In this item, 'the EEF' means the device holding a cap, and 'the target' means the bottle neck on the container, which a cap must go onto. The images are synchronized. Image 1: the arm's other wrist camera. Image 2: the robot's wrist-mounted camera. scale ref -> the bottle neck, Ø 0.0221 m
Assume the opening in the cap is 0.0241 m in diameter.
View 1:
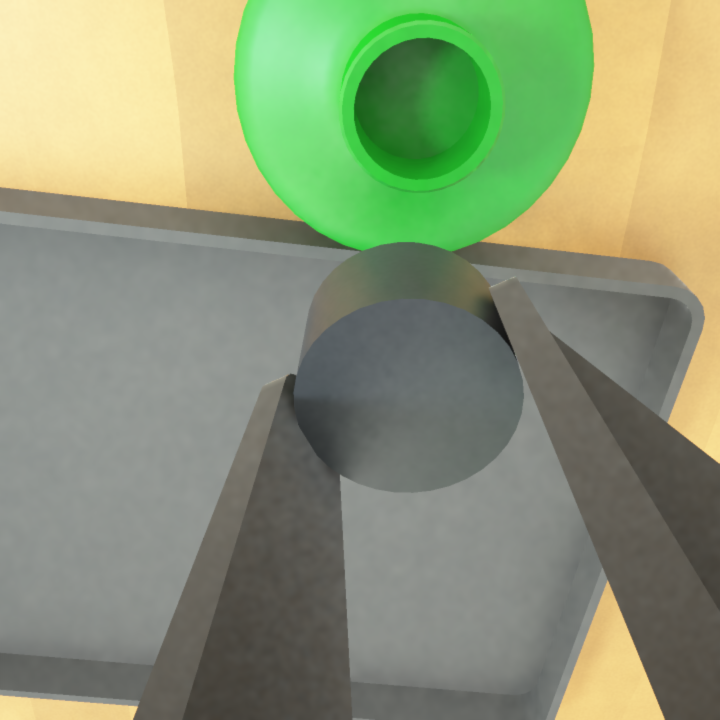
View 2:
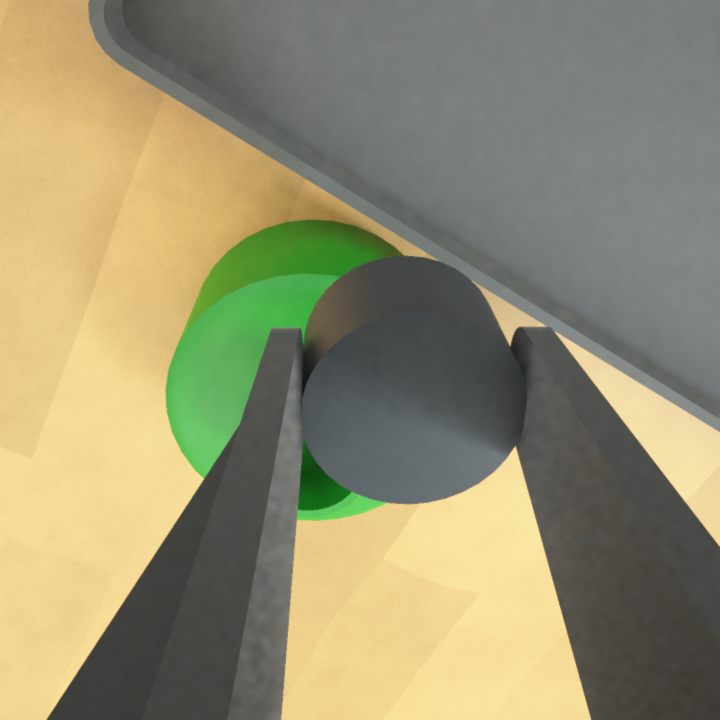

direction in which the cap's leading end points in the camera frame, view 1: [0.03, -0.49, 0.87]
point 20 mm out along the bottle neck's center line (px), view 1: (435, 146)
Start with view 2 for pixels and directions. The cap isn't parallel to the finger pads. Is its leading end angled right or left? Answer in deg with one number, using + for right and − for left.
-2
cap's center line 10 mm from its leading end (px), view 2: (407, 380)
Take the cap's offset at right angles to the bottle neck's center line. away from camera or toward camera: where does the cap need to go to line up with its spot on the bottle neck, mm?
away from camera, 26 mm
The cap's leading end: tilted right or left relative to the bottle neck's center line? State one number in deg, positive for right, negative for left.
-2
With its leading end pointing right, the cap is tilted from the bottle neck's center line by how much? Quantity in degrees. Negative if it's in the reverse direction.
-2
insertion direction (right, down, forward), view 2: [-0.01, -0.48, 0.88]
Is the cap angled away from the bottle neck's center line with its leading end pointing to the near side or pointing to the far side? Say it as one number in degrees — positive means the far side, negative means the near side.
0
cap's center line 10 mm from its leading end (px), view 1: (405, 368)
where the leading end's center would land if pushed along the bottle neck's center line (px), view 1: (401, 316)
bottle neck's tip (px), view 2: (307, 468)
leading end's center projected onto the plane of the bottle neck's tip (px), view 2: (397, 328)
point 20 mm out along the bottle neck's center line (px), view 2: (301, 551)
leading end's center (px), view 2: (400, 346)
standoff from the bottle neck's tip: 6 mm
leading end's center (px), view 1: (403, 333)
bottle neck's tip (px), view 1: (422, 111)
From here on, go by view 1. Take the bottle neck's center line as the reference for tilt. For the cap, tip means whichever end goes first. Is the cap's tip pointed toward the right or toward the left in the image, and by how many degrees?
Toward the right, 2°
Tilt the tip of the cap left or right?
Left
